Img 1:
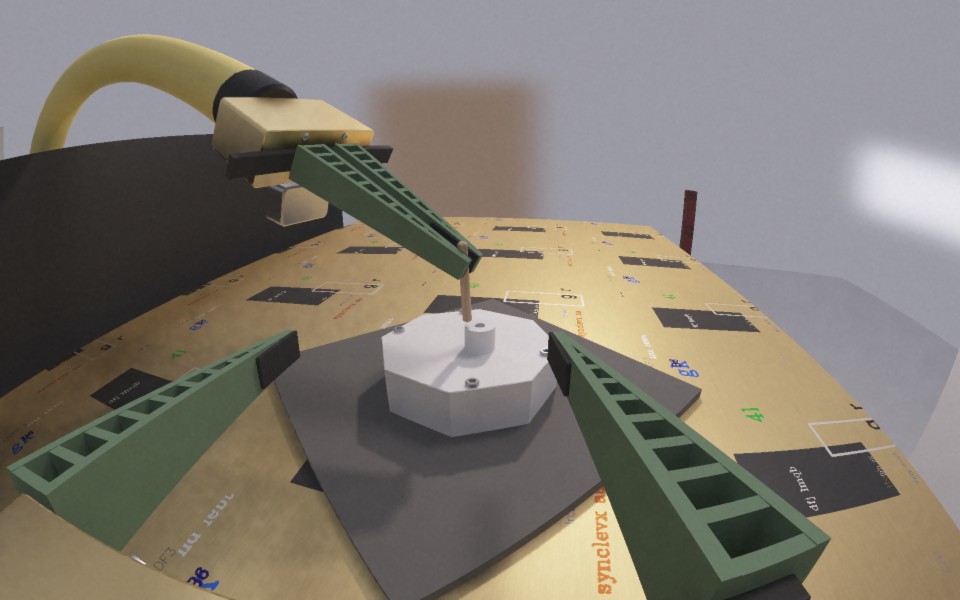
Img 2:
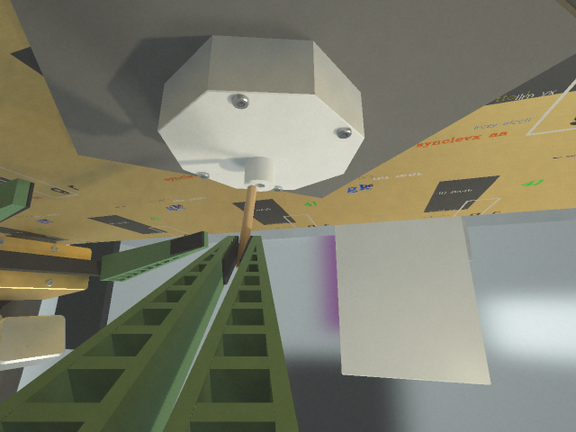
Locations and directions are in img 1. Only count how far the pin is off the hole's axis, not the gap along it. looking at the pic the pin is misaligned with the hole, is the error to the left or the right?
to the left
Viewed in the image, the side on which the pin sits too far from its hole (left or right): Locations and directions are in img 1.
Left
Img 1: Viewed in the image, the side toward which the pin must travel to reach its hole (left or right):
Right
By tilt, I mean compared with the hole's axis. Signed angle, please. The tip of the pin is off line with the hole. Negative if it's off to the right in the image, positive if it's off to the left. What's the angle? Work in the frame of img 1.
-3°
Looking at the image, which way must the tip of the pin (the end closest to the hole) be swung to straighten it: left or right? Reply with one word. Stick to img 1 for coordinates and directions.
left
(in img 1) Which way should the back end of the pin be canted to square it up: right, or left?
It should be canted right.
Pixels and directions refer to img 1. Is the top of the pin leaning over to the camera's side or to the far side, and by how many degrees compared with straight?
To the camera's side, 5 degrees.
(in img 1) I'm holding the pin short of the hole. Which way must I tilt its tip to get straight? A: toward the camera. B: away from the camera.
A
